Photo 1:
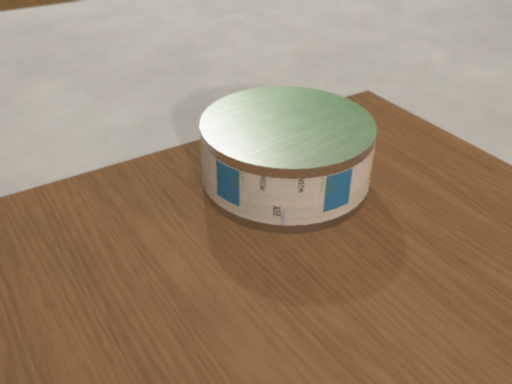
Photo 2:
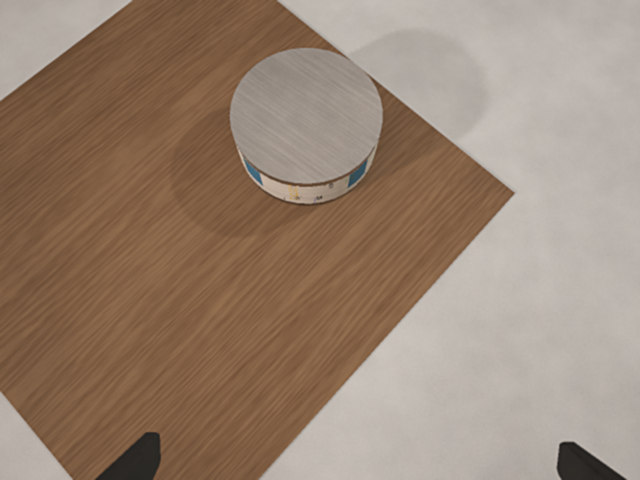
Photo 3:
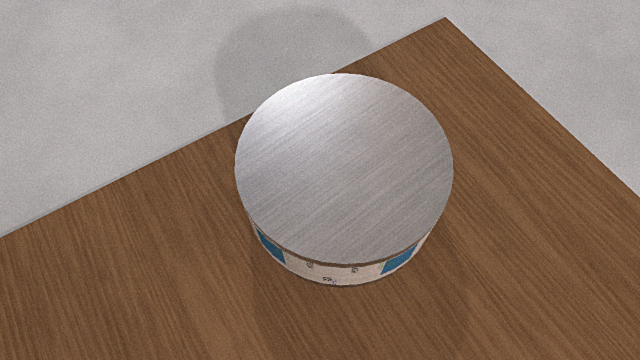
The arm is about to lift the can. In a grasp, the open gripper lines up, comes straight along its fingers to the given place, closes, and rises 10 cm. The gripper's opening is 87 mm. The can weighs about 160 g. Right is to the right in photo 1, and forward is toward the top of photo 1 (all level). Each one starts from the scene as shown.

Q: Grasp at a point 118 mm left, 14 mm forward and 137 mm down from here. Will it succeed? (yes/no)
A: no

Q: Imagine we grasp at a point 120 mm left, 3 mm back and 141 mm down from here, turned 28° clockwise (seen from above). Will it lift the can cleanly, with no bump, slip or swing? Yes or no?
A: No

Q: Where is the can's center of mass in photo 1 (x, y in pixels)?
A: (286, 153)

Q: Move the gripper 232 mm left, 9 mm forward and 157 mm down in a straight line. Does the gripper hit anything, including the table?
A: Yes.

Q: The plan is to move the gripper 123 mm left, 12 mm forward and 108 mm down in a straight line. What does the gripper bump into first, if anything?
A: Nothing
